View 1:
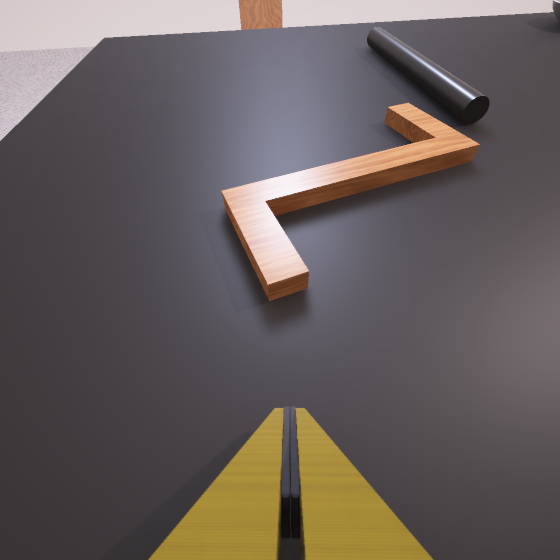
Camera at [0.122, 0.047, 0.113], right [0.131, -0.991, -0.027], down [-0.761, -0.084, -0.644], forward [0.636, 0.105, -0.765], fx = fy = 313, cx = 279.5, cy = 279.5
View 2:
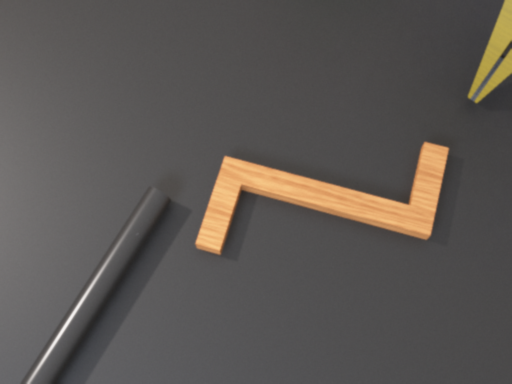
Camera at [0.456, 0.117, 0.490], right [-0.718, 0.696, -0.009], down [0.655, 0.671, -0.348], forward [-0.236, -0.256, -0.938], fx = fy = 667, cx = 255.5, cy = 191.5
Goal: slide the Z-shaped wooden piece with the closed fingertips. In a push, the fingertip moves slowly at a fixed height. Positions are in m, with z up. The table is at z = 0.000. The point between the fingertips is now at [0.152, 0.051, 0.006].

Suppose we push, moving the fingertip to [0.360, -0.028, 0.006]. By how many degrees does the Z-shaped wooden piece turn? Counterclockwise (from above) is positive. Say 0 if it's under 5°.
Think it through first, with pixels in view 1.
The push goes from [289, 419] to [431, 132].
In view 1, it goes mostly up.
The center of mass is at [357, 174].
The push's line passes right of the center of mass.
Pushing up, right of the center of mass, turns it counterclockwise.
Answer: 16

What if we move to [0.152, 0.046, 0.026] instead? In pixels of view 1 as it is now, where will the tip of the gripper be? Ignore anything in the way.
[304, 398]

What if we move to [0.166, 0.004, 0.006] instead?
[433, 396]

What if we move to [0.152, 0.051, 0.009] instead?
[289, 417]

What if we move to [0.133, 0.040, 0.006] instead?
[320, 495]
